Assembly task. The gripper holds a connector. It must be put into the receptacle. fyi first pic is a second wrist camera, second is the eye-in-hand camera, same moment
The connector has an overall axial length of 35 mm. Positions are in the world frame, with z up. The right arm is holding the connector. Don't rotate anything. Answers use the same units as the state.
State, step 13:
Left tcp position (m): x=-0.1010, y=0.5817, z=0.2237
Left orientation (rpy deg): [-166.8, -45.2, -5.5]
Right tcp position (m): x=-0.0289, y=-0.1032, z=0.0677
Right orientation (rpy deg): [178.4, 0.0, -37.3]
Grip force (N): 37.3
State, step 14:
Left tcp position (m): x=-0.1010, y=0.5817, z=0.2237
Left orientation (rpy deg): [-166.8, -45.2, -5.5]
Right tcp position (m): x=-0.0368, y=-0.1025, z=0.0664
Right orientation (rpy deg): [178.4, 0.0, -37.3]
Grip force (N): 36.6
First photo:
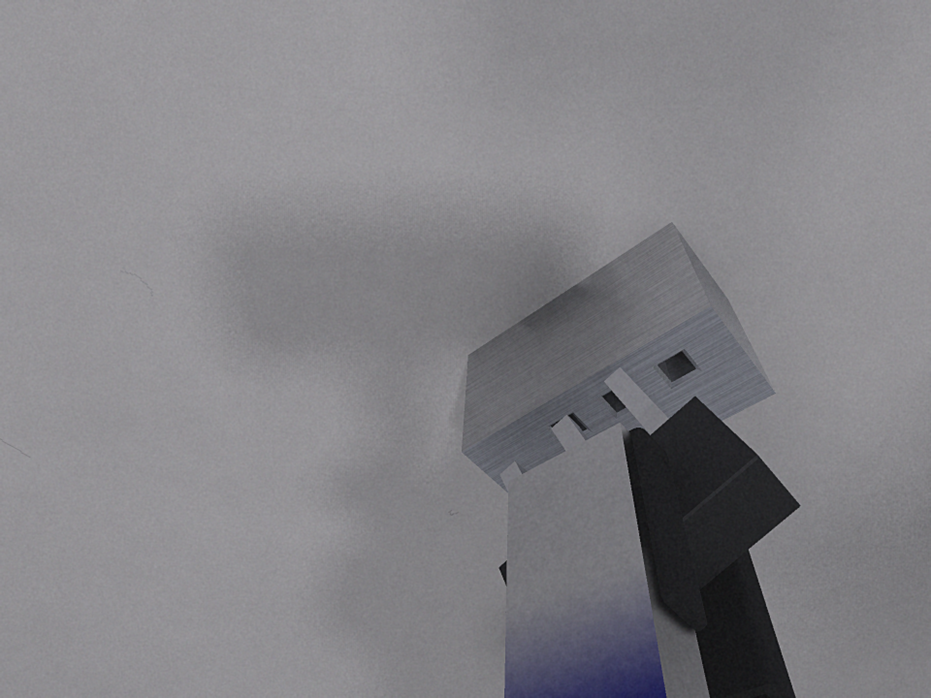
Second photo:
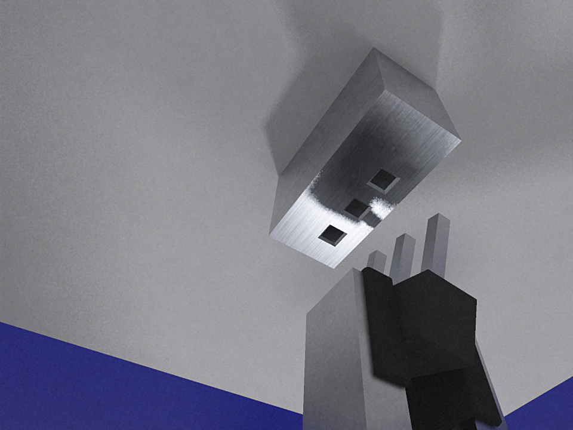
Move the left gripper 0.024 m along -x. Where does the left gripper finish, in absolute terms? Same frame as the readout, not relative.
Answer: x=-0.1250, y=0.5817, z=0.2237

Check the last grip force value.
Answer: 36.6 N

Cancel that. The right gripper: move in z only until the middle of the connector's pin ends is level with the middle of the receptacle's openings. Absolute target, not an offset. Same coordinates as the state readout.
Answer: x=-0.0368, y=-0.1025, z=0.0545
